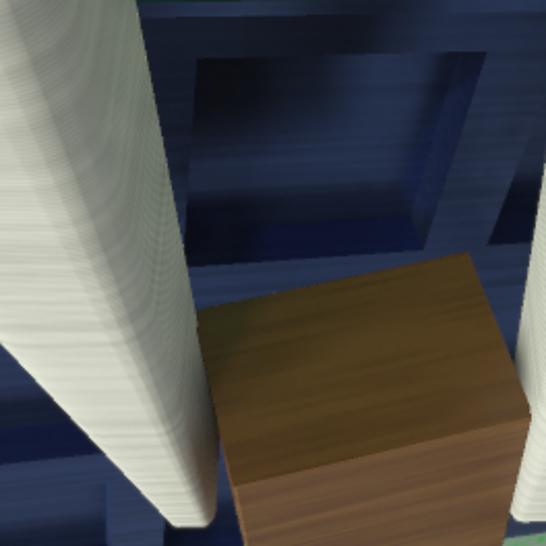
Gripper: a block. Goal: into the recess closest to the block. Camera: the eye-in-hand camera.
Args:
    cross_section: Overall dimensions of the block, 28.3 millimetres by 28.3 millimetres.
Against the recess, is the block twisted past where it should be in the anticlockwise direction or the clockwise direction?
anticlockwise
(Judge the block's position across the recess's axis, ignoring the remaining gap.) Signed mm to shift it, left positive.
-5.2 mm
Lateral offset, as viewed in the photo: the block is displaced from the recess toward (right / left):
Left
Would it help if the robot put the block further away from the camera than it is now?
No
